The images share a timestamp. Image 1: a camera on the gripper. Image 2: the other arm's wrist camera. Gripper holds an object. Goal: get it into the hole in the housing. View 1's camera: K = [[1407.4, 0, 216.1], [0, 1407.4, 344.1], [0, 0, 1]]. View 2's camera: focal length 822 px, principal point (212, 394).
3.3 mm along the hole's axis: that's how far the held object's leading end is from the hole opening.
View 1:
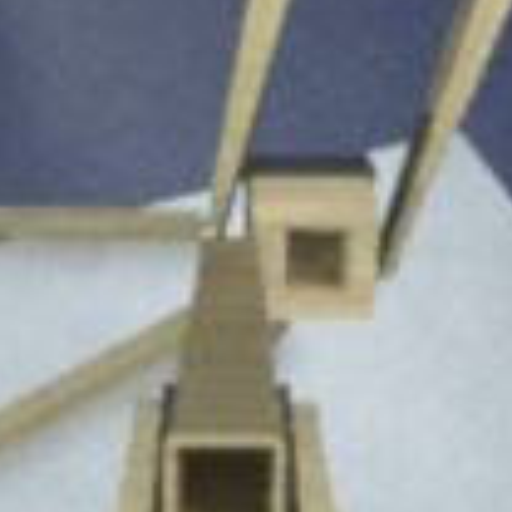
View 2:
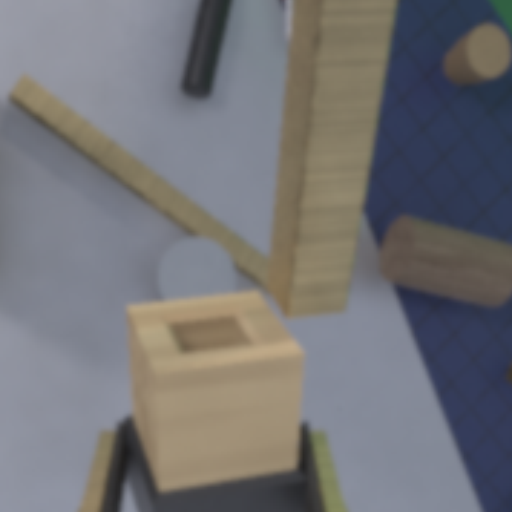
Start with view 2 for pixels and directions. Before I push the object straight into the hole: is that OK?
Not yet. Swing the object's rear end 2° to the left and 6° further from the camera, pivoting on its tip. Shift the object 0.0145 m to the left and 0.0048 m nearer to the camera. Then guide it straight in.
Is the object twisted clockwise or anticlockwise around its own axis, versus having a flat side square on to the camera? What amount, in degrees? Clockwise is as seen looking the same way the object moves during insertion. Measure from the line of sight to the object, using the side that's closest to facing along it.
24° anticlockwise
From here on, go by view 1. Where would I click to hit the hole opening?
(315, 261)
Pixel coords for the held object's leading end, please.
(230, 263)
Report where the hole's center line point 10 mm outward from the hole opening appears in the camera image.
(318, 275)
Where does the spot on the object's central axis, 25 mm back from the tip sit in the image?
(229, 286)
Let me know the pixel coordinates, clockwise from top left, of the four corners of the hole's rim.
(285, 231), (346, 231), (344, 290), (284, 289)
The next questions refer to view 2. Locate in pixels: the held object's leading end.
(305, 298)
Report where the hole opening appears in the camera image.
(210, 328)
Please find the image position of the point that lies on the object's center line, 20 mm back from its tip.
(321, 176)
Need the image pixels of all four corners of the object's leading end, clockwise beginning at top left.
(265, 285), (323, 279), (347, 312), (285, 319)
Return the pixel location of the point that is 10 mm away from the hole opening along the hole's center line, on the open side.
(210, 267)
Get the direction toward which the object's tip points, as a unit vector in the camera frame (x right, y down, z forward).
[-0.04, 0.78, 0.62]
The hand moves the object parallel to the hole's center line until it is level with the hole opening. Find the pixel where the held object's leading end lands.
(304, 317)
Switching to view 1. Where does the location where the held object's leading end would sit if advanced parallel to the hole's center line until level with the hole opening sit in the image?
(230, 259)
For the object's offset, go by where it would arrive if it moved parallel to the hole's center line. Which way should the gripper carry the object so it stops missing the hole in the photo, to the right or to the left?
It should carry it to the right.
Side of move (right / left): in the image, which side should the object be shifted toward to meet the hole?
Right
